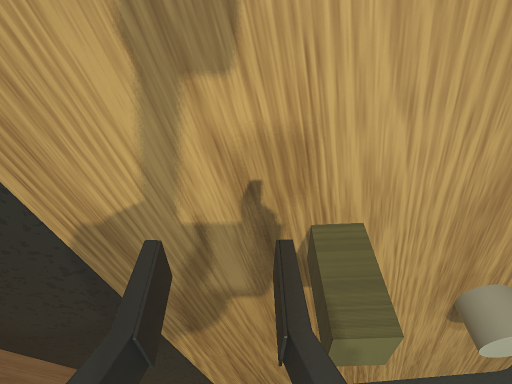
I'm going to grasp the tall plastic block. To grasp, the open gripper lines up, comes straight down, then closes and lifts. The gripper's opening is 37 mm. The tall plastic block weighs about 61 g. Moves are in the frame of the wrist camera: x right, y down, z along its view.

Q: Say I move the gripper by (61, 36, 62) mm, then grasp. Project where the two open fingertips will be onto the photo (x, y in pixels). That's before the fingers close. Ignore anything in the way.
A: (311, 300) and (378, 299)

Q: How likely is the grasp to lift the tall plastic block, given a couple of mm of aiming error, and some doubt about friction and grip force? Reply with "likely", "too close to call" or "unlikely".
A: likely

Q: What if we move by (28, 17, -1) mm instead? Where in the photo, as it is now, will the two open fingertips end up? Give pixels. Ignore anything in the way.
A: (248, 308) and (354, 307)
